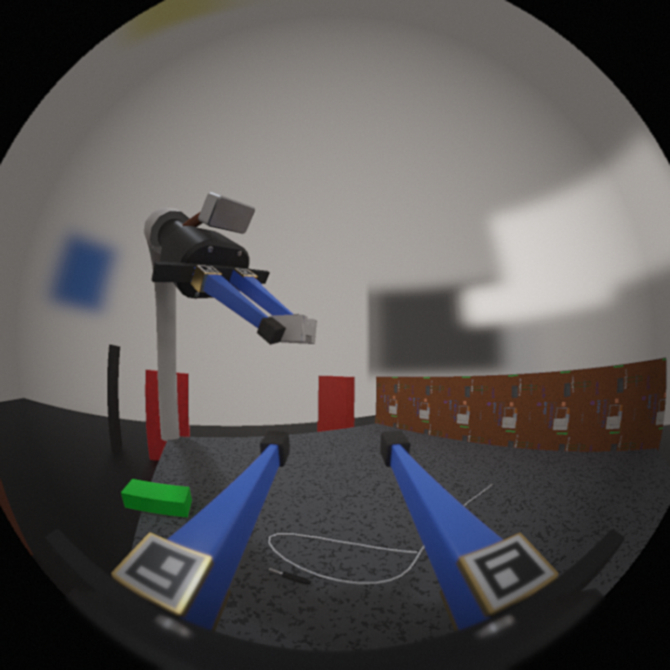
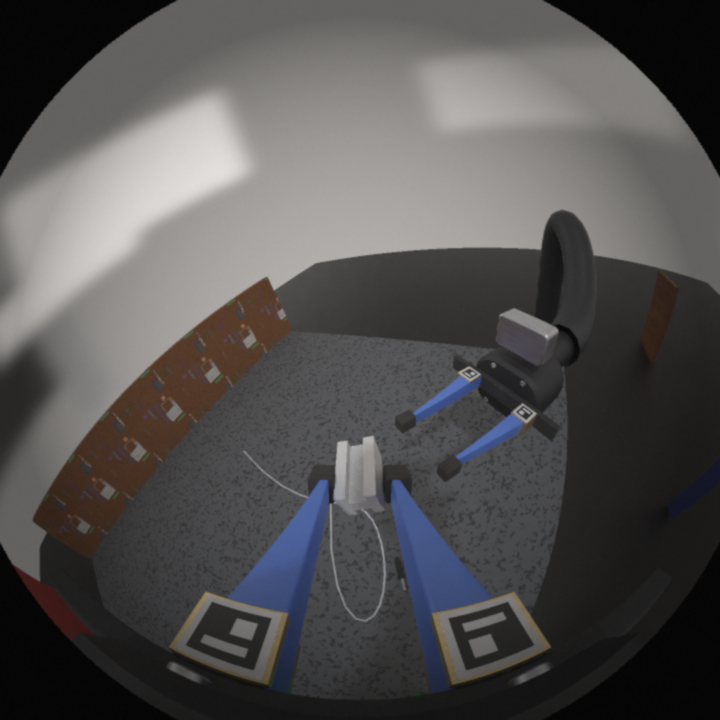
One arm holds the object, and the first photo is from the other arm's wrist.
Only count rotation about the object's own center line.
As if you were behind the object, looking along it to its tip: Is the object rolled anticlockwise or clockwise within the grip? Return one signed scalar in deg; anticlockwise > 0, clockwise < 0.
16.3
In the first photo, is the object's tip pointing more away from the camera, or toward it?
Toward
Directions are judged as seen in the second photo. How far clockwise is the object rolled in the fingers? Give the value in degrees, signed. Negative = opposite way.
-16.3
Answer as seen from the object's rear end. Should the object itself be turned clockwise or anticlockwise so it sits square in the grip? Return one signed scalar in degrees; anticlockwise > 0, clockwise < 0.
-16.3
